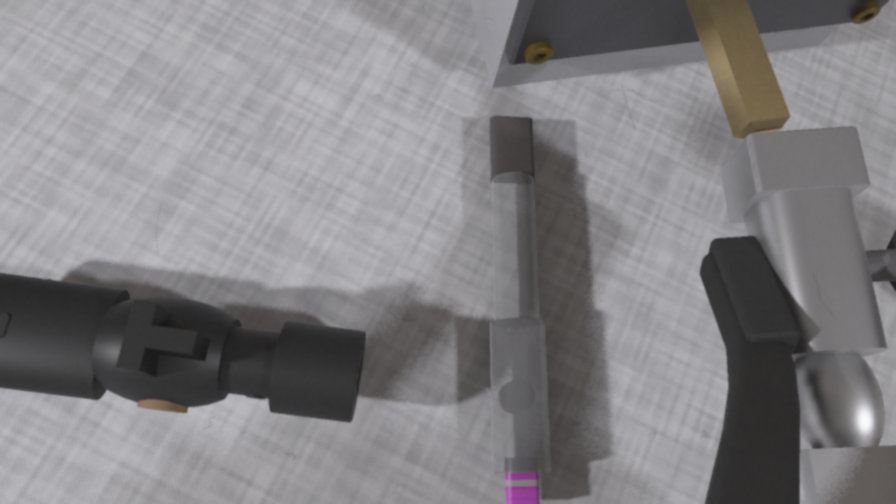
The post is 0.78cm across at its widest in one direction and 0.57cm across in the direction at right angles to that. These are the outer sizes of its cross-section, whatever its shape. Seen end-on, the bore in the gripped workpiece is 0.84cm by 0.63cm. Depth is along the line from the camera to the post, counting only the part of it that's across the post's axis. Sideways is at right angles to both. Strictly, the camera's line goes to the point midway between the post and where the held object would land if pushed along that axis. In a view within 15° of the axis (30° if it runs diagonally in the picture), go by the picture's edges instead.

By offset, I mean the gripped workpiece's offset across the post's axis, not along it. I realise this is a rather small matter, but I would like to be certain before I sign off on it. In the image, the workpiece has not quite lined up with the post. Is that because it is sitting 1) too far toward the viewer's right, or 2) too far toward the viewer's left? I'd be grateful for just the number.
1
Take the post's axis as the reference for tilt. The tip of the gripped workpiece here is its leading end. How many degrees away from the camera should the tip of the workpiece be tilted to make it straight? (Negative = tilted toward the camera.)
-6°
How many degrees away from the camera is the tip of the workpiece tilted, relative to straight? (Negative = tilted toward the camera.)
6°
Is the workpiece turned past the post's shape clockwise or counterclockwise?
counterclockwise
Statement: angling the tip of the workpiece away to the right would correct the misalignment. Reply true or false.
false
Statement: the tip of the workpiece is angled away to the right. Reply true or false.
true
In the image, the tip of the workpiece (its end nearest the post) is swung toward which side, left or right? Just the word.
right
